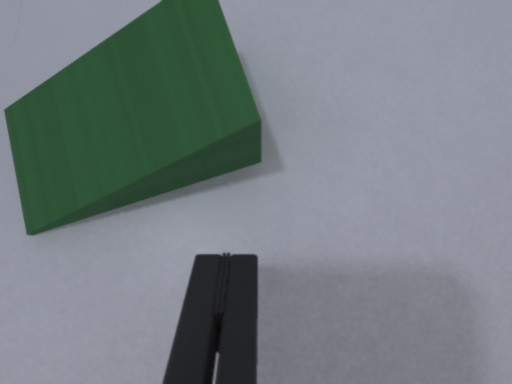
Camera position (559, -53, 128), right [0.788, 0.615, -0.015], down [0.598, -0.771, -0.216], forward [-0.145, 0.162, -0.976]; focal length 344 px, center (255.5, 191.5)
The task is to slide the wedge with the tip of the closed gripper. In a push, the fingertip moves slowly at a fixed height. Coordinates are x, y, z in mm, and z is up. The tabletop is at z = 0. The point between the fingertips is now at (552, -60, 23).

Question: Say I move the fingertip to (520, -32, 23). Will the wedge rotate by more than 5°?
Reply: Yes.
